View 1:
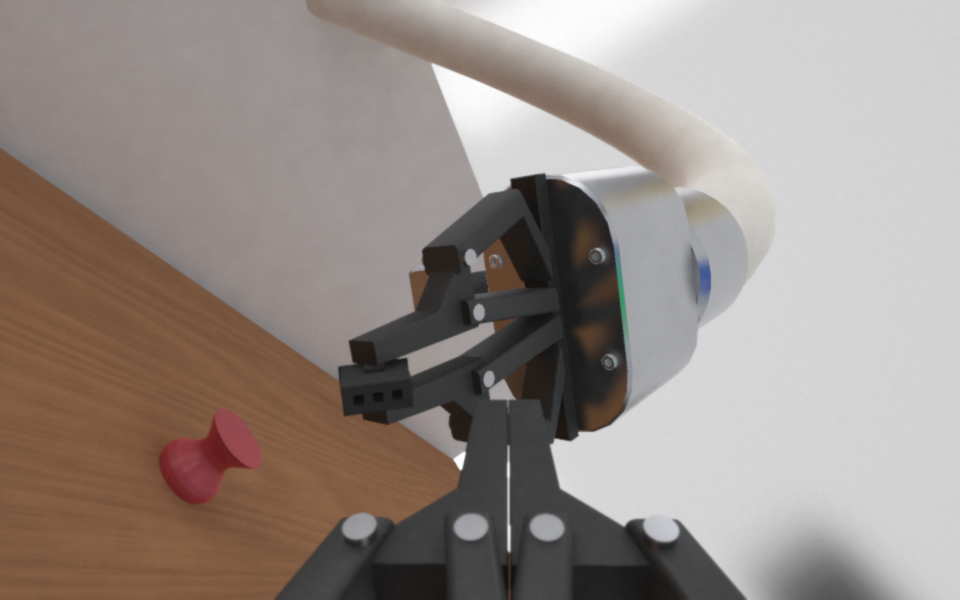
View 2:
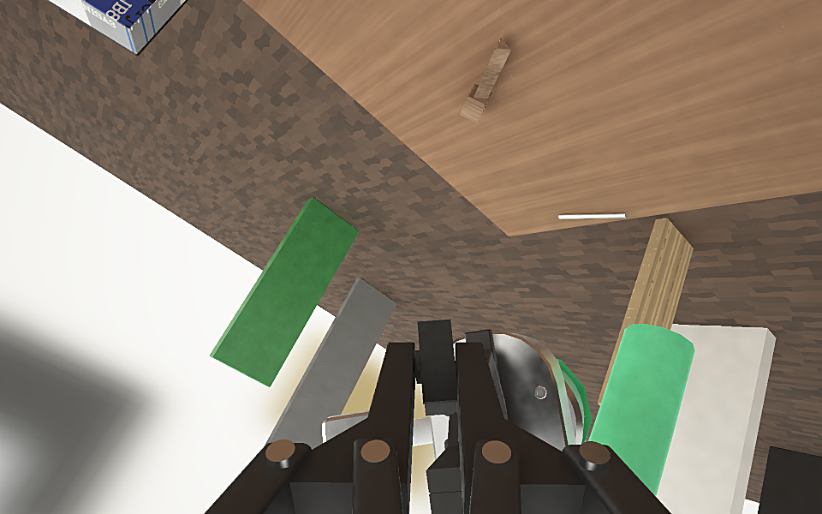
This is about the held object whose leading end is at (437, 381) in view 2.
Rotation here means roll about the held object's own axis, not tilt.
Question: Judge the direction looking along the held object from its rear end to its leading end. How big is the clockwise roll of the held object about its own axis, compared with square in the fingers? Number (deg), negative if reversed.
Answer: -4.2
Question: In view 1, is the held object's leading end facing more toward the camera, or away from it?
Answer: Toward
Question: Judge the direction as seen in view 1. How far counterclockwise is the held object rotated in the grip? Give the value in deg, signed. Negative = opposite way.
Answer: -4.2
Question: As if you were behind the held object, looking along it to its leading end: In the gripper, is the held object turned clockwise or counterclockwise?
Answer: Counterclockwise
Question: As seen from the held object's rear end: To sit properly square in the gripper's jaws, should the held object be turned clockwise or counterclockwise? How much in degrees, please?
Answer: Clockwise, 4.2°
